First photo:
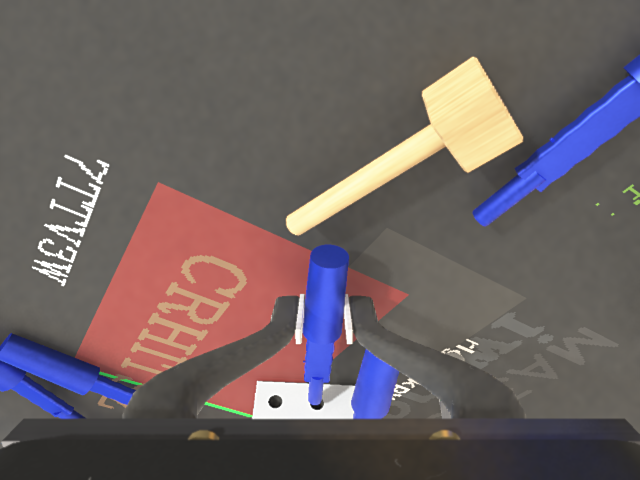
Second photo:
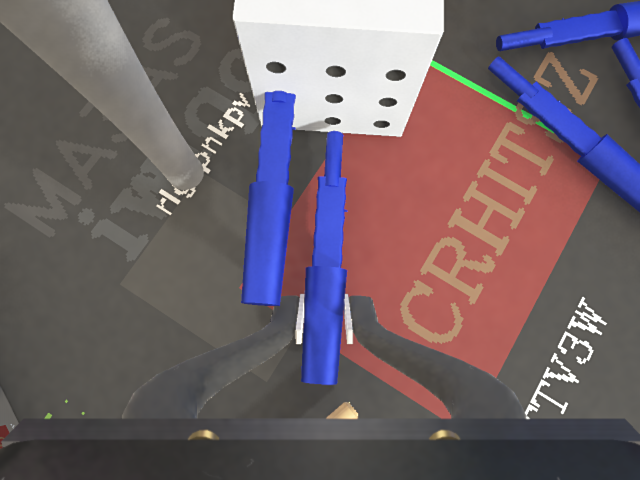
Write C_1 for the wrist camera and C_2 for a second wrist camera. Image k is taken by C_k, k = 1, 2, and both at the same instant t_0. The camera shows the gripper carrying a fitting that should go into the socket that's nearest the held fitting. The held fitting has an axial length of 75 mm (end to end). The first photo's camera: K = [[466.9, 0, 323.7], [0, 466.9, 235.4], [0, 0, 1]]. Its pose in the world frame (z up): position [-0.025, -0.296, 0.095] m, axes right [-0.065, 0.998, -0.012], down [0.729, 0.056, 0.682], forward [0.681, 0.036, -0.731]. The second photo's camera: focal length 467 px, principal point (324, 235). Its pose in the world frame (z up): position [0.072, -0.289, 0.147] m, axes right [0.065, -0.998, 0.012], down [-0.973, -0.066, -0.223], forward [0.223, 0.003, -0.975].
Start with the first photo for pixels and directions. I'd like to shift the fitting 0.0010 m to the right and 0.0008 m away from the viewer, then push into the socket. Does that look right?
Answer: Yes. It's already straight, so go ahead.
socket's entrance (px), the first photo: (316, 403)
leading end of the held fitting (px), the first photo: (314, 398)
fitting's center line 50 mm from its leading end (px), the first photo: (323, 315)
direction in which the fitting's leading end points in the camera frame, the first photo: [-0.07, 0.73, 0.68]
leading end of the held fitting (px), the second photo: (335, 134)
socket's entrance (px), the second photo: (332, 121)
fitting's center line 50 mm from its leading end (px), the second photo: (324, 292)
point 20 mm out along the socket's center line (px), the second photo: (328, 180)
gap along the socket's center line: 0.0048 m
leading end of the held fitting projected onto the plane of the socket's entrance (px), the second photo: (336, 120)
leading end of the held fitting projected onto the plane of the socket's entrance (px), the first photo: (314, 405)
